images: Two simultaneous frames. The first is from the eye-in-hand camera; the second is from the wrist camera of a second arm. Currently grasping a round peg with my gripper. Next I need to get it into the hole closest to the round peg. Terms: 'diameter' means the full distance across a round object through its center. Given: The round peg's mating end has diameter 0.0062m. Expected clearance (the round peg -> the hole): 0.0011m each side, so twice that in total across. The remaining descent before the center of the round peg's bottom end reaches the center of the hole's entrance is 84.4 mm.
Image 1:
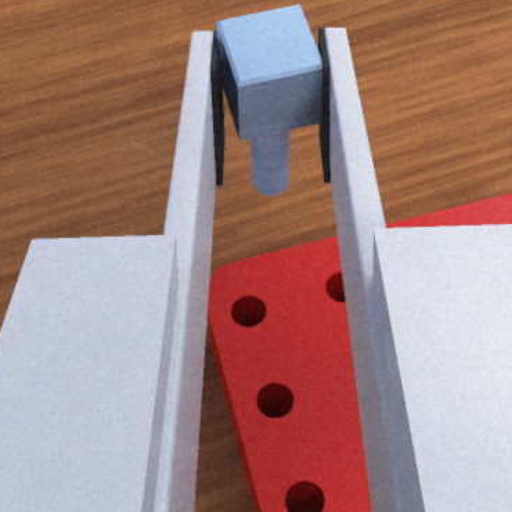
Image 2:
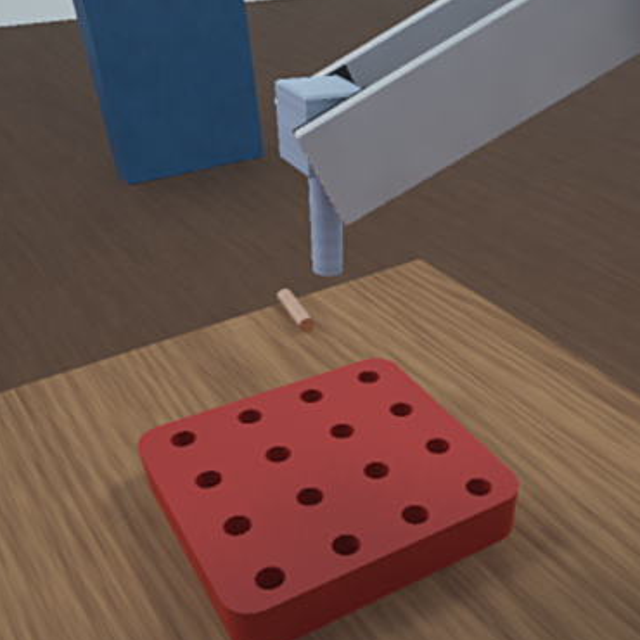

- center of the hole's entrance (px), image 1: (275,400)
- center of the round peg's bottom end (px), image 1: (270,179)
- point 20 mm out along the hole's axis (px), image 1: (273,358)
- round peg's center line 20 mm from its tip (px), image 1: (270,106)
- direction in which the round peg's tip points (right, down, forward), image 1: [-0.01, 0.62, 0.79]
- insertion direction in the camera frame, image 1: [0.01, 0.65, 0.76]
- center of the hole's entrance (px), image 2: (346,544)
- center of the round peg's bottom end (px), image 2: (328,269)
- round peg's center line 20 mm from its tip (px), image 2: (324,170)
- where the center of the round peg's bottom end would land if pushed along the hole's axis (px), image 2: (348,542)
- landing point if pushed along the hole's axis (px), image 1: (277,403)
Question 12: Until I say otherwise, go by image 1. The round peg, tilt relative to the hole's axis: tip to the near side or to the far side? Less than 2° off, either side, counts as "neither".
far side
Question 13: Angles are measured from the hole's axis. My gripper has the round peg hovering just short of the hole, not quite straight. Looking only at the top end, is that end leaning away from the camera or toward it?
Toward the camera.
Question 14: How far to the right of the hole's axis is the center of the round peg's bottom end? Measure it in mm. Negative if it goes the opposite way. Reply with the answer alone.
1
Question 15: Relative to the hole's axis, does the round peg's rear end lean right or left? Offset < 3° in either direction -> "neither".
neither
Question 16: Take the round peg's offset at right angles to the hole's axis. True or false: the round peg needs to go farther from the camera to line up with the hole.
True
